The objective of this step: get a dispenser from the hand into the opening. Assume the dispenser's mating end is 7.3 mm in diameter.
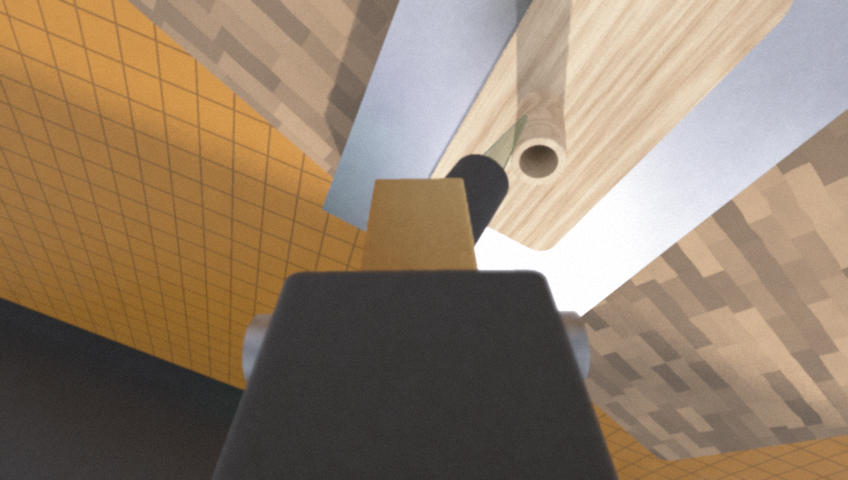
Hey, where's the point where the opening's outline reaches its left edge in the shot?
[518, 161]

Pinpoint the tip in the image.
[525, 117]

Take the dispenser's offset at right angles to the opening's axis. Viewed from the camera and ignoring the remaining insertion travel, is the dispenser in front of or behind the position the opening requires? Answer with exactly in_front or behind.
in_front

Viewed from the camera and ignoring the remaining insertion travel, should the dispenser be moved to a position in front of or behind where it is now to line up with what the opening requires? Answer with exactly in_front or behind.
behind

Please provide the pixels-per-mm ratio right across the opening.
3.5

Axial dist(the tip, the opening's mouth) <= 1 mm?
No

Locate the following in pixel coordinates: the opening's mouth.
[538, 162]

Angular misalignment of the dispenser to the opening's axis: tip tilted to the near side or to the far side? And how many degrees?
Near side, 1 deg

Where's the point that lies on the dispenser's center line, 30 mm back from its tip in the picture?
[484, 174]

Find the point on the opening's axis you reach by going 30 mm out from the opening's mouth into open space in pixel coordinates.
[536, 222]

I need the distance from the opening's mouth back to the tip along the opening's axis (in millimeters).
6.7 mm

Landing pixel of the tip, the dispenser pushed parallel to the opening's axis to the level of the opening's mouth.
[526, 107]

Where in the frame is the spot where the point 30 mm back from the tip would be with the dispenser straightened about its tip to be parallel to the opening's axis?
[519, 176]

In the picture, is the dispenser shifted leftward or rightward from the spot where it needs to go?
It's shifted leftward.

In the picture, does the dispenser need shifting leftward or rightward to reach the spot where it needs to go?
It needs shifting rightward.

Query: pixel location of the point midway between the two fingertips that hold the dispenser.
[420, 258]
